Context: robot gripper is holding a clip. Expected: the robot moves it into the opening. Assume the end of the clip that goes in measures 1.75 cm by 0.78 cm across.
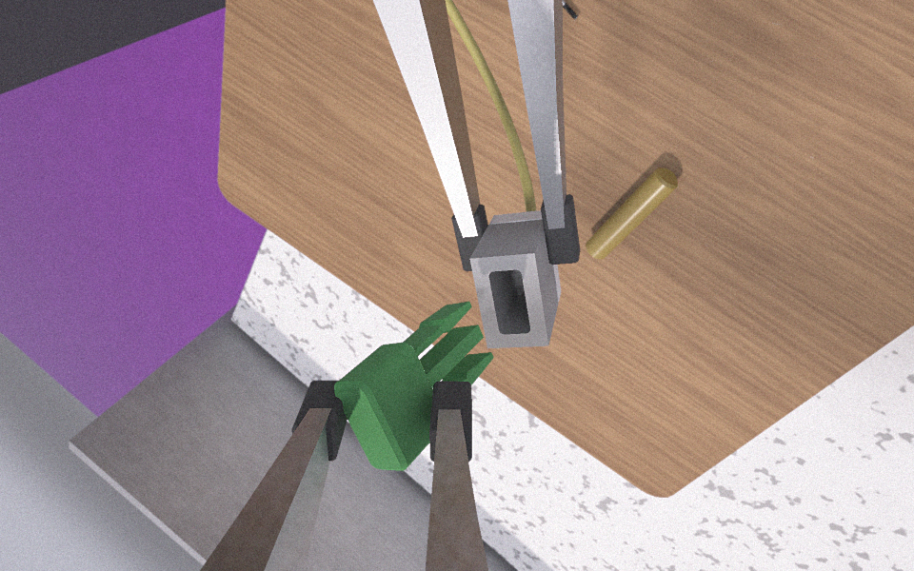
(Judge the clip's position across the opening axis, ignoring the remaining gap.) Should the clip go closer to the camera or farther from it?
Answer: Closer

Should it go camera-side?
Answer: Yes.

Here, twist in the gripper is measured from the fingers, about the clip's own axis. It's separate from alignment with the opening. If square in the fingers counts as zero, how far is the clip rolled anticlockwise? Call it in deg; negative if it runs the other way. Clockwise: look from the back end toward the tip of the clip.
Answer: +27

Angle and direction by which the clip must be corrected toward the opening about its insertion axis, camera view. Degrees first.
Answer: 14° clockwise

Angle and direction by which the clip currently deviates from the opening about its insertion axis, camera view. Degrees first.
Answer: 14° counterclockwise

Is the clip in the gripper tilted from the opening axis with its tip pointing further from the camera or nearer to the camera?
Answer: Nearer

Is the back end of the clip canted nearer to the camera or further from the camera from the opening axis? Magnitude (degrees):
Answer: Further, 10 deg

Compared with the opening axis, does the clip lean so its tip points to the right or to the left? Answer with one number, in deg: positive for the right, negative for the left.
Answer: +16
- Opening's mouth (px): (509, 303)
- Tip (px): (469, 331)
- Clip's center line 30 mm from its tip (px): (396, 401)
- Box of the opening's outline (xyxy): [488, 269, 531, 334]
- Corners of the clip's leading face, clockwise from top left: (444, 305), (469, 300), (494, 358), (469, 360)
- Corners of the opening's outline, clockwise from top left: (488, 271), (520, 269), (531, 333), (499, 334)
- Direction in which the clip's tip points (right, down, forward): [0.53, -0.44, 0.73]
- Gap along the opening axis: 11.1 mm
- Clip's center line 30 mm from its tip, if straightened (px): (437, 404)
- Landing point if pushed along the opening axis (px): (479, 310)
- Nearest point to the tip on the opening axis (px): (502, 324)
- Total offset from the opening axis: 8.5 mm
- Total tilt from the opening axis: 19 deg
